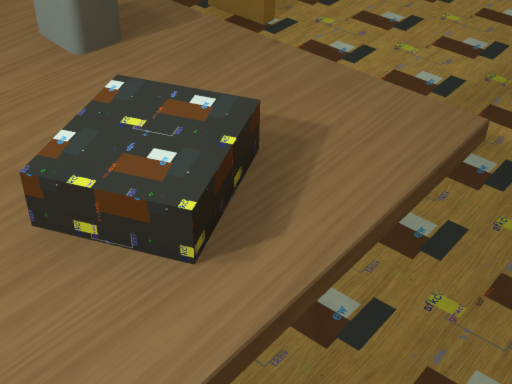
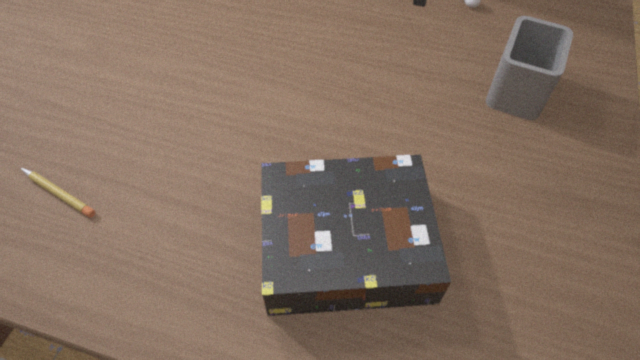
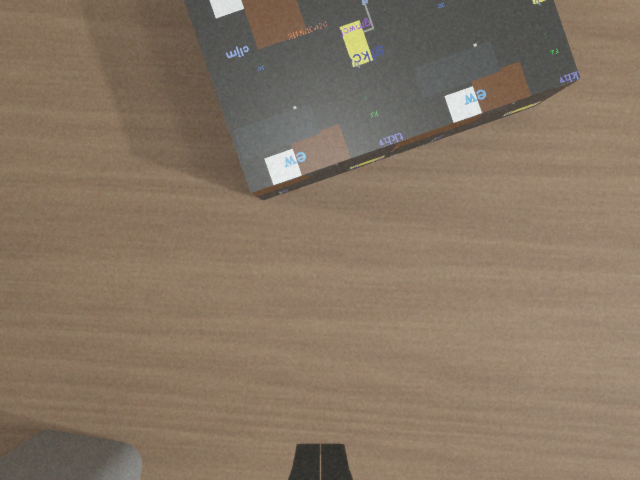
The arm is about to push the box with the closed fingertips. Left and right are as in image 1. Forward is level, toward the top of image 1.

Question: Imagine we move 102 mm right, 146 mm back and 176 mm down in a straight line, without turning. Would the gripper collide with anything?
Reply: Yes.
